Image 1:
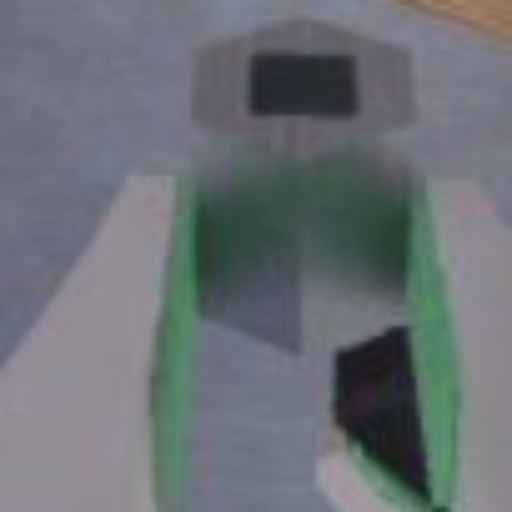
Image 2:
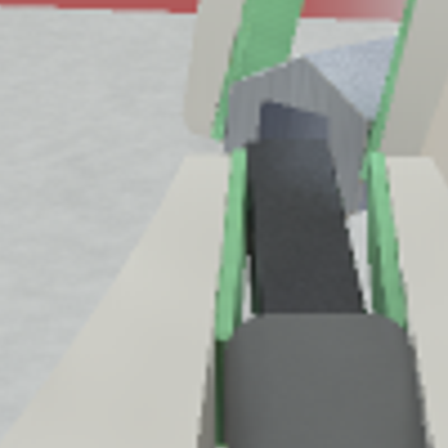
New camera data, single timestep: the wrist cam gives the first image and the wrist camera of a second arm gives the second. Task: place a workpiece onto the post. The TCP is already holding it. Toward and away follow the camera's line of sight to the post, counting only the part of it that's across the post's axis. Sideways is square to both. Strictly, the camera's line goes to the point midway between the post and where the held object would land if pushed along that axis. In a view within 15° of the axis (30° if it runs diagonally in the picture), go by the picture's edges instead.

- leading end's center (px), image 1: (299, 278)
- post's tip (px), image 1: (362, 365)
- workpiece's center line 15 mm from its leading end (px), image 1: (301, 156)
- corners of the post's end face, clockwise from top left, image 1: (330, 348), (394, 321), (395, 383), (330, 409)
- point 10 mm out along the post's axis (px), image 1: (304, 313)
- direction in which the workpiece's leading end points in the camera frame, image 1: [0.03, 0.80, 0.59]
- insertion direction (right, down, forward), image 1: [0.63, 0.58, 0.52]
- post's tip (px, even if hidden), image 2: (285, 173)
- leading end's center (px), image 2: (291, 147)
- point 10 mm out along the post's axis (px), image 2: (281, 141)
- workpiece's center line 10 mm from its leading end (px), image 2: (334, 135)
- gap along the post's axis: 12.7 mm
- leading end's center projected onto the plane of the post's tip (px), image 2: (297, 188)
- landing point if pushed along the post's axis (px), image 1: (373, 345)

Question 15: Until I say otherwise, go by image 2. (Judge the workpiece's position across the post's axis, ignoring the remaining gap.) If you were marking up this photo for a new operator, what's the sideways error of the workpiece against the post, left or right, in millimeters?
Right, 1.1 mm

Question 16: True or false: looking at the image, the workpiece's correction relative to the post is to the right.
False

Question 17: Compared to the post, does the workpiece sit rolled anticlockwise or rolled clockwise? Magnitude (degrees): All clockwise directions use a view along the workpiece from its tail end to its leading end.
4° anticlockwise

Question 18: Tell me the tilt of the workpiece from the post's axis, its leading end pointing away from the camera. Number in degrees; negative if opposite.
-17

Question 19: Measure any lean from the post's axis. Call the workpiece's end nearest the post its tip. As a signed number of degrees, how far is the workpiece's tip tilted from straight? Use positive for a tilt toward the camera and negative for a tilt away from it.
+17°

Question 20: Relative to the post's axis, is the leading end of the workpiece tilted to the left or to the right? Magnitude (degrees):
34° left

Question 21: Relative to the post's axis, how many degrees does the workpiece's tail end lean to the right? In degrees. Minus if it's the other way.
34
